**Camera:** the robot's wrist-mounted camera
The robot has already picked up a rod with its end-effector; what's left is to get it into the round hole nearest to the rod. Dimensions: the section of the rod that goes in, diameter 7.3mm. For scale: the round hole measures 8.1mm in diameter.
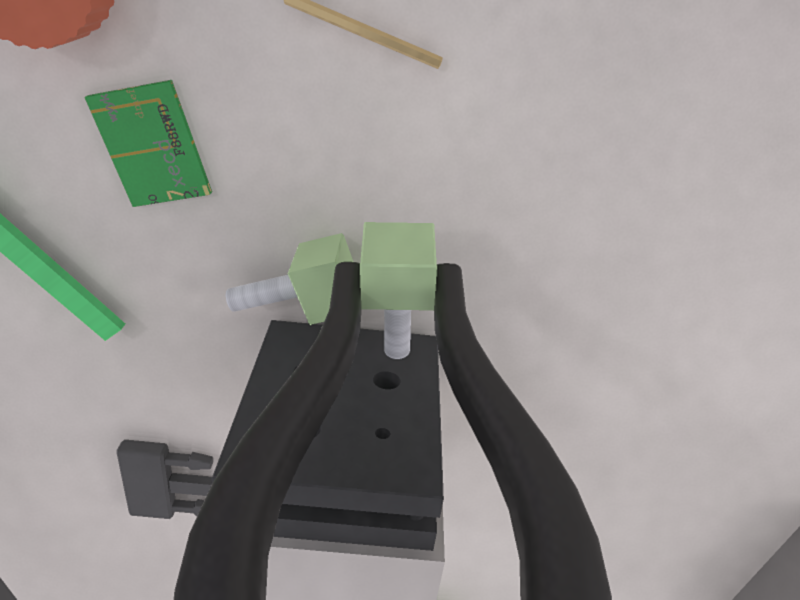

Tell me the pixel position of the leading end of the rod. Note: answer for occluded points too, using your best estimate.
(397, 349)
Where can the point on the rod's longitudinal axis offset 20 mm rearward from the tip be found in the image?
(397, 297)
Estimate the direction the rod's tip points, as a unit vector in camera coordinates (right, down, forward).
[-0.01, 0.75, 0.67]
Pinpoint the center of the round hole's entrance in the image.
(386, 380)
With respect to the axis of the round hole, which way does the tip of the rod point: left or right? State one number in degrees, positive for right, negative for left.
+4.1
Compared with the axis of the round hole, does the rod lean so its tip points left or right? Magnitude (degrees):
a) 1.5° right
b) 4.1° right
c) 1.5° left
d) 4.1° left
b
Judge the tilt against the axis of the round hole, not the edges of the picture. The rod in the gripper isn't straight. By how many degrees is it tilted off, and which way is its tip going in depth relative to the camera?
9.7°, tip away from the camera
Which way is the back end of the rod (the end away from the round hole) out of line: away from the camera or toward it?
Toward it
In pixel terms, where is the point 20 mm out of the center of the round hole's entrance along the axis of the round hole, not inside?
(393, 323)
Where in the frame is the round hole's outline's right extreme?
(400, 381)
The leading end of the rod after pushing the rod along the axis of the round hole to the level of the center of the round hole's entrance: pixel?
(394, 373)
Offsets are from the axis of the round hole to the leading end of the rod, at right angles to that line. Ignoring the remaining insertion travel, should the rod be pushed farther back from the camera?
No.
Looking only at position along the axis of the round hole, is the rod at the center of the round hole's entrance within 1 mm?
no
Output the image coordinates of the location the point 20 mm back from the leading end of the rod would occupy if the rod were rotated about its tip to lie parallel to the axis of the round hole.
(404, 290)
